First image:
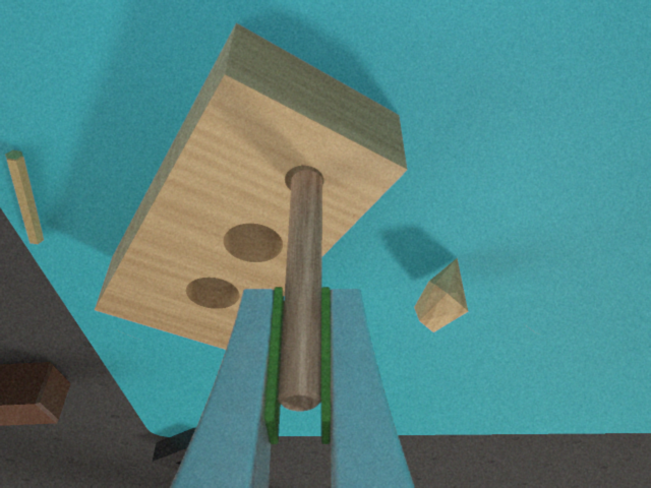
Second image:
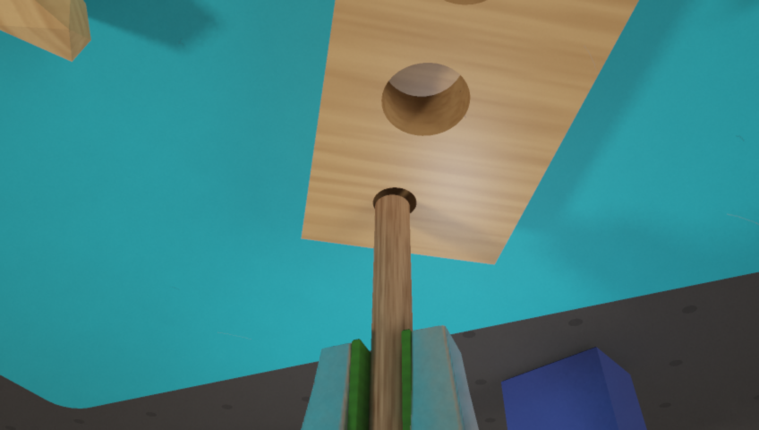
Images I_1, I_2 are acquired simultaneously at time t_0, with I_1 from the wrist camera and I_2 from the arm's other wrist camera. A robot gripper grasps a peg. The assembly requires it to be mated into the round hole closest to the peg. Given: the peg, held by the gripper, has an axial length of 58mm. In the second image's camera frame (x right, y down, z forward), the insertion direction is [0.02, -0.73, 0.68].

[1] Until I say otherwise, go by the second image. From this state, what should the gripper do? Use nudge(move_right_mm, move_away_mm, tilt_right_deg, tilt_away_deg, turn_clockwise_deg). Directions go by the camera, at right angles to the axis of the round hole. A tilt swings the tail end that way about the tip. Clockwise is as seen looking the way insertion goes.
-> nudge(0.5, -0.5, 0, 0, 0)
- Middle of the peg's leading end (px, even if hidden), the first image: (306, 180)
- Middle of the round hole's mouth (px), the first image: (304, 180)
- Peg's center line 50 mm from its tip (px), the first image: (300, 360)
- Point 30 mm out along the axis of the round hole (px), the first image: (300, 276)
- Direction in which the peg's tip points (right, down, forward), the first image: [0.00, -0.75, 0.66]
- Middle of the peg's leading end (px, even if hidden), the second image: (392, 205)
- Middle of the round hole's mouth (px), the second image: (394, 203)
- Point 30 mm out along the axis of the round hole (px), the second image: (395, 317)
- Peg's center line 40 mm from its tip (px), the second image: (392, 368)
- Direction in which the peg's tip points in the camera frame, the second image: [0.02, -0.73, 0.68]
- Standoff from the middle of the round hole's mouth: 0.2 mm
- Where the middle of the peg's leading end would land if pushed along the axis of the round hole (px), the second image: (392, 204)
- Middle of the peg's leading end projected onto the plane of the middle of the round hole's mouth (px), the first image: (307, 179)
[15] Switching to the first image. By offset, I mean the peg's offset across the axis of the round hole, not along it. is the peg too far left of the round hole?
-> no
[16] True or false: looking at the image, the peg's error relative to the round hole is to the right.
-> True
